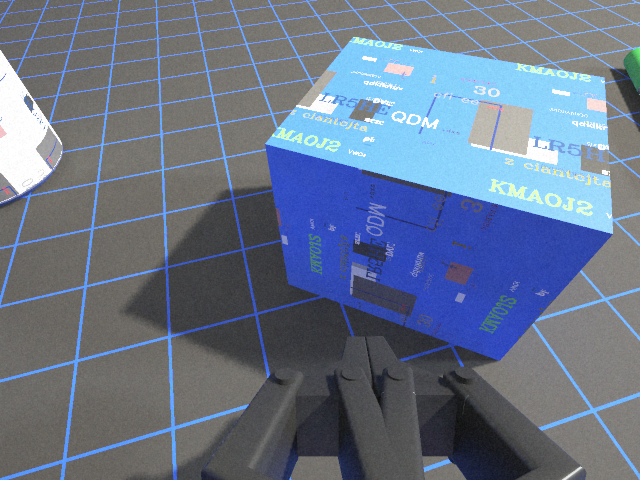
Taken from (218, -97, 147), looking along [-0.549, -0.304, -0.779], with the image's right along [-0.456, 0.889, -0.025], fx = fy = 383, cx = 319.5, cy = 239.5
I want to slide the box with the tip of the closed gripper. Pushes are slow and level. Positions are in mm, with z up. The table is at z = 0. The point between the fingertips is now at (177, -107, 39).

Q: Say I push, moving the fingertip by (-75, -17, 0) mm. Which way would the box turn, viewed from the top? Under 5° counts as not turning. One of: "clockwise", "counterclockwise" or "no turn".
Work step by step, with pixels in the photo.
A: The push goes from (364, 361) to (398, 182).
In the photo, it goes mostly up.
The center of mass is at (424, 194).
The push's line passes left of the center of mass.
Pushing up, left of the center of mass, turns it clockwise.
Answer: clockwise

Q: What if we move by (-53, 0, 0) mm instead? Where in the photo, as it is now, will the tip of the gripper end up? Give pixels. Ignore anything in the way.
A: (421, 234)

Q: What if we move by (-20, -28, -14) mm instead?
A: (314, 293)

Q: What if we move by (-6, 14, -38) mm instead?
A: (400, 404)

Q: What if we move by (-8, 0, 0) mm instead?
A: (375, 338)

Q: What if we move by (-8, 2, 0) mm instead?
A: (381, 340)

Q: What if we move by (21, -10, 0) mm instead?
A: (298, 413)

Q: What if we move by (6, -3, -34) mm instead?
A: (342, 409)
